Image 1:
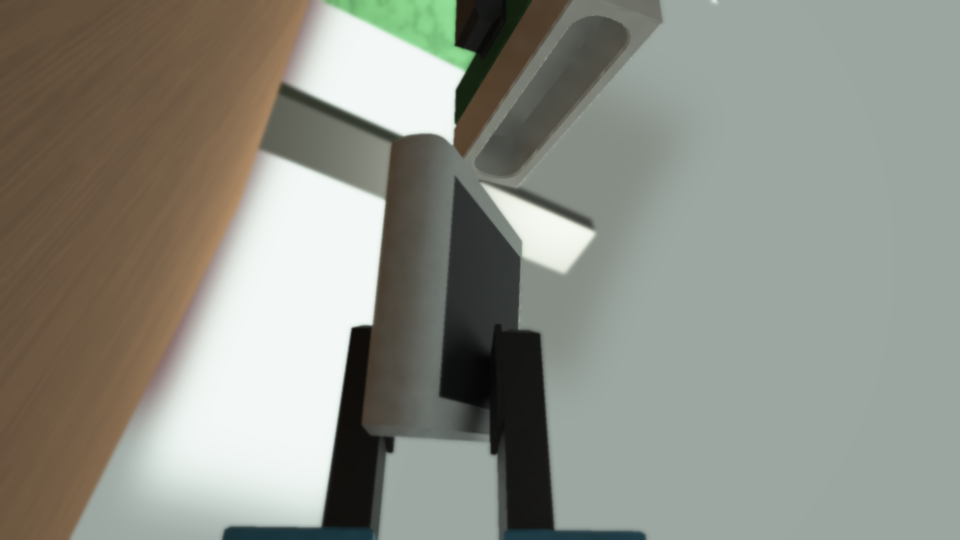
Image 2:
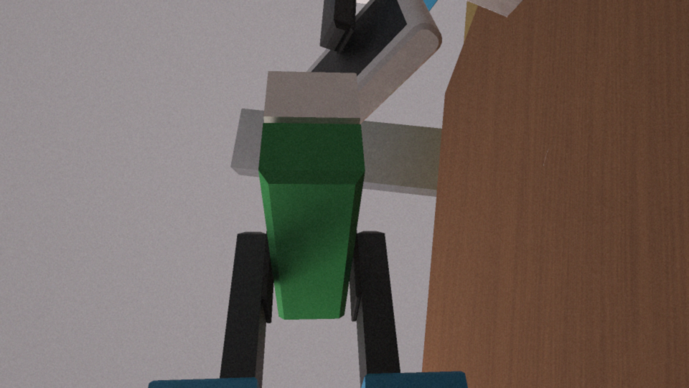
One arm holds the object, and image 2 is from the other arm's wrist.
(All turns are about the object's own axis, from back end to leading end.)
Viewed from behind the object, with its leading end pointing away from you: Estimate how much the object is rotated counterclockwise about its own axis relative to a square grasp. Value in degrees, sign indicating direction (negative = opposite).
20
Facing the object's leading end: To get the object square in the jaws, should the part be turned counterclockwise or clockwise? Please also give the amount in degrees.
20 deg counterclockwise
